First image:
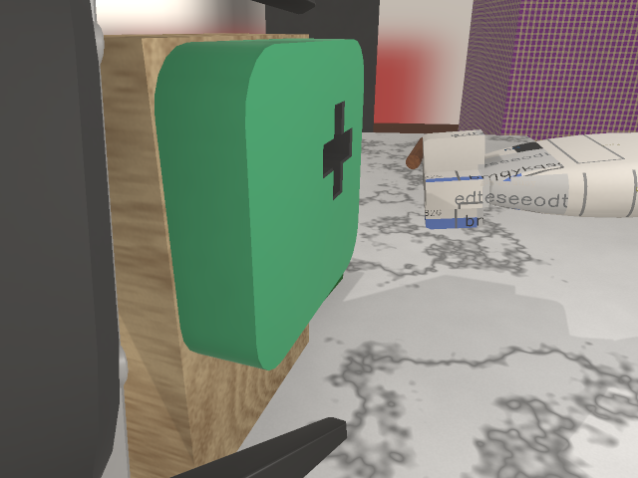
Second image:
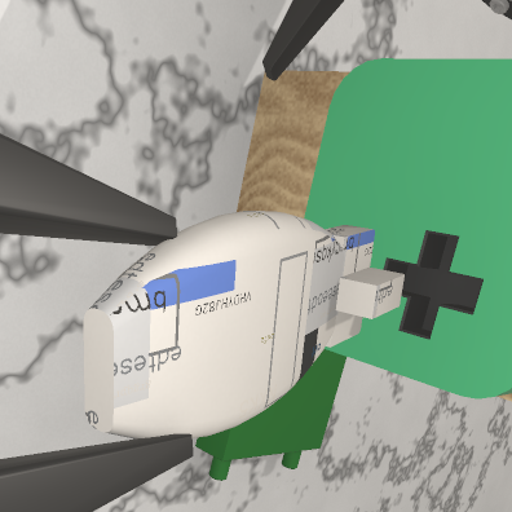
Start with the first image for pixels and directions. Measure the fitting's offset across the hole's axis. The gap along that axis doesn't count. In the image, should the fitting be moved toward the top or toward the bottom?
Top

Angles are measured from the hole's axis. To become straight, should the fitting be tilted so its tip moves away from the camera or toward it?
It should be tilted so its tip moves away from the camera.

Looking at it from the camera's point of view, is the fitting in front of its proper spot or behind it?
behind

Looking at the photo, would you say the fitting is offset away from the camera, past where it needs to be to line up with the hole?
Yes

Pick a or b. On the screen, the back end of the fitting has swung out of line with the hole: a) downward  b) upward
b
